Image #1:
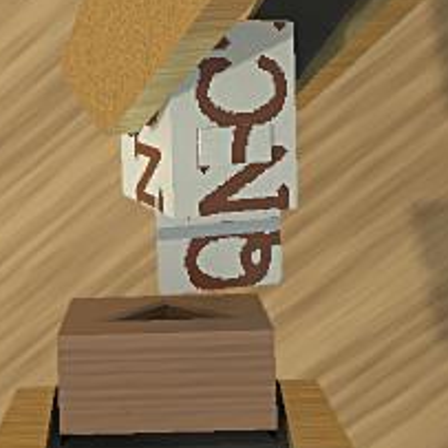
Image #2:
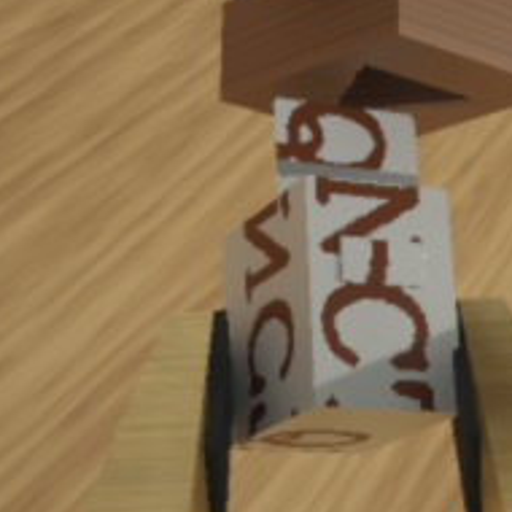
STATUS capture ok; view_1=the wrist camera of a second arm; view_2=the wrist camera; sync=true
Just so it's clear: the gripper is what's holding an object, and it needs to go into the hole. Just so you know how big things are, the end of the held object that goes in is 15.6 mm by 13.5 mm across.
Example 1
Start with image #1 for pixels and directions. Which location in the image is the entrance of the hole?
(165, 312)
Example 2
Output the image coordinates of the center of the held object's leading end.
(208, 282)
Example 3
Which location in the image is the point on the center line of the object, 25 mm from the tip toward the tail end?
(202, 77)
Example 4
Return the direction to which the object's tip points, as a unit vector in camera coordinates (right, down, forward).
[0.03, 0.99, 0.13]
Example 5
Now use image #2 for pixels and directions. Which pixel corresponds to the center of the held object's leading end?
(325, 121)
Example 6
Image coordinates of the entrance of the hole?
(391, 96)
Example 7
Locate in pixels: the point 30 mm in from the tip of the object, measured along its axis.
(340, 415)
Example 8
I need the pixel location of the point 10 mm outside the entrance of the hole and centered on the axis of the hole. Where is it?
(392, 189)
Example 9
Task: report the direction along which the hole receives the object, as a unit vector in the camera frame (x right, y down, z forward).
[0.00, -0.93, 0.36]
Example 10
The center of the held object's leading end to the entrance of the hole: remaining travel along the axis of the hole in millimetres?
3.0 mm
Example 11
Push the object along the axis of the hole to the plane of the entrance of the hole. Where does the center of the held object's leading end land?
(326, 93)
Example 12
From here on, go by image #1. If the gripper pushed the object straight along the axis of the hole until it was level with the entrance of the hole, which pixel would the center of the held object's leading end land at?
(209, 306)
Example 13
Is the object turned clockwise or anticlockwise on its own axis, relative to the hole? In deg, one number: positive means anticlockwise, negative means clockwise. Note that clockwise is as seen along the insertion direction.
17
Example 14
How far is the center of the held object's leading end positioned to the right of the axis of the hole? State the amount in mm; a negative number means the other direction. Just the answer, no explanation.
5.4
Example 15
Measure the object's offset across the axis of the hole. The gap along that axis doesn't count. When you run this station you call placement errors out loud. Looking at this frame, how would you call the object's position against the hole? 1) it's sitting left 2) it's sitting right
2
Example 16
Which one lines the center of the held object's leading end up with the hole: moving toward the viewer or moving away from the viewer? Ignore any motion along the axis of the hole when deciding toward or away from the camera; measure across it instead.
Toward
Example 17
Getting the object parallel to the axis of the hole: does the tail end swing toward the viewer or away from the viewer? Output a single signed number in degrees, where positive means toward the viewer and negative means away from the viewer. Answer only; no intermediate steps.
-4
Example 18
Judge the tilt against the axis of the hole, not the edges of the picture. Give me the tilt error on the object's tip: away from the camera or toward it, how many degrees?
Away from the camera, 4°
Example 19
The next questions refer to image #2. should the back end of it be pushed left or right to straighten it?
left
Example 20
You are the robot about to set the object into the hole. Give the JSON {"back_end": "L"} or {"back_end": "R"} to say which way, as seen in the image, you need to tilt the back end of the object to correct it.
{"back_end": "L"}
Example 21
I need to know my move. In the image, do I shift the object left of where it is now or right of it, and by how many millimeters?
Right of it, 6.7 mm
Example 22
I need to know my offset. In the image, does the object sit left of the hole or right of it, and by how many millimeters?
Left of it, 6.7 mm
